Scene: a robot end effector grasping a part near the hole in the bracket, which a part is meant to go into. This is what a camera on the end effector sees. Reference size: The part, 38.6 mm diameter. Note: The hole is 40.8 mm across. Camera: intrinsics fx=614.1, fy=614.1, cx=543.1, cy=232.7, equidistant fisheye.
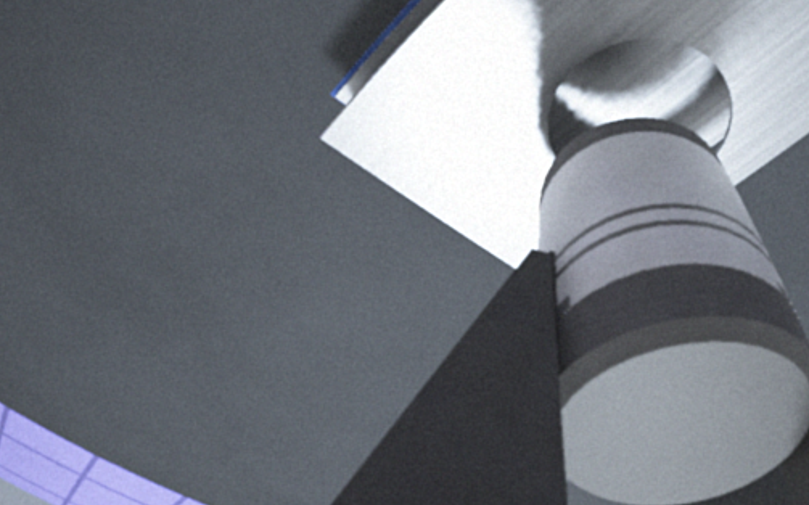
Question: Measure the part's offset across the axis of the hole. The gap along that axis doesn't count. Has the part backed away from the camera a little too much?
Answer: Yes
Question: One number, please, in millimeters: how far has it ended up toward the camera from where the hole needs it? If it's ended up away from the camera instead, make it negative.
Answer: -7 mm
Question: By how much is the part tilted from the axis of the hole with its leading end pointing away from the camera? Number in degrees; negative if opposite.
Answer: 10
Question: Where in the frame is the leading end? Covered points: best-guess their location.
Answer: (633, 200)
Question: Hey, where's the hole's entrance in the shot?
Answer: (642, 124)
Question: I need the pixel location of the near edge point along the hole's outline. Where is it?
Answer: (617, 43)
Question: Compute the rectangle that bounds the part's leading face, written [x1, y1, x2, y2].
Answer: [548, 122, 716, 268]
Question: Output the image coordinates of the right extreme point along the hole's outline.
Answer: (731, 97)
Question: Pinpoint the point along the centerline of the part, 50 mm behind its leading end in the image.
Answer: (675, 387)
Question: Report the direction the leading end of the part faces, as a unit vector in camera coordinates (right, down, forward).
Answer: [0.00, -0.56, 0.83]
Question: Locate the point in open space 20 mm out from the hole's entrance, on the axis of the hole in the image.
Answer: (662, 181)
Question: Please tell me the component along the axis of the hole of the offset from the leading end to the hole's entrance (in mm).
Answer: 15 mm
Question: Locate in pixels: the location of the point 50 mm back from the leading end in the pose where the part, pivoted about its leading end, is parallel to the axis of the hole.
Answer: (688, 417)
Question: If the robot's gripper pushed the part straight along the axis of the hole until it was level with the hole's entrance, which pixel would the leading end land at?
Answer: (621, 156)
